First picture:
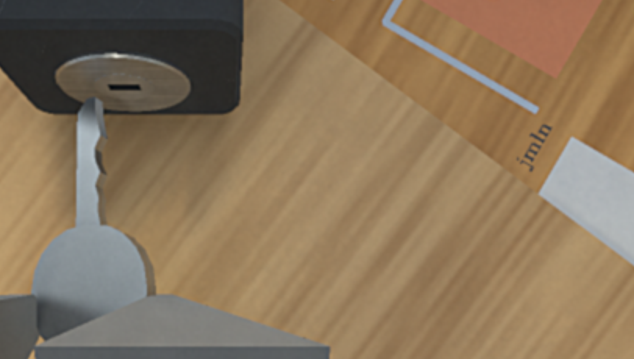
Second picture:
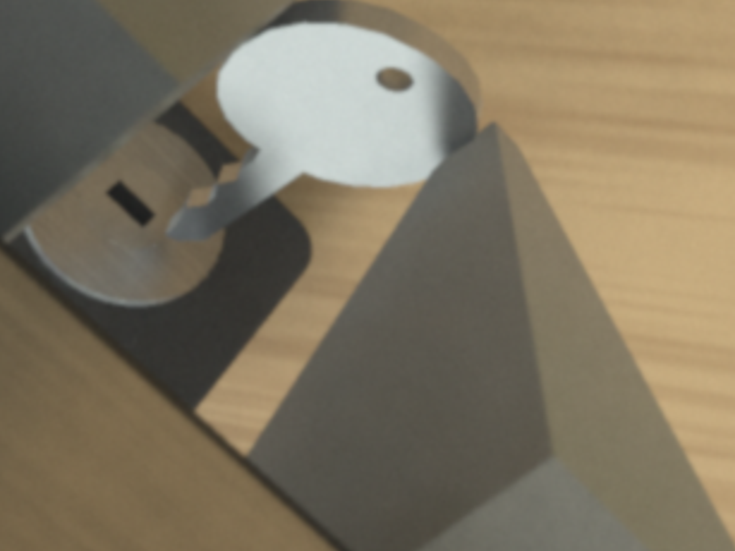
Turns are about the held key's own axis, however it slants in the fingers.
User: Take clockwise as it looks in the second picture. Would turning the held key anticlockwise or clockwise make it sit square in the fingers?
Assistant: Clockwise
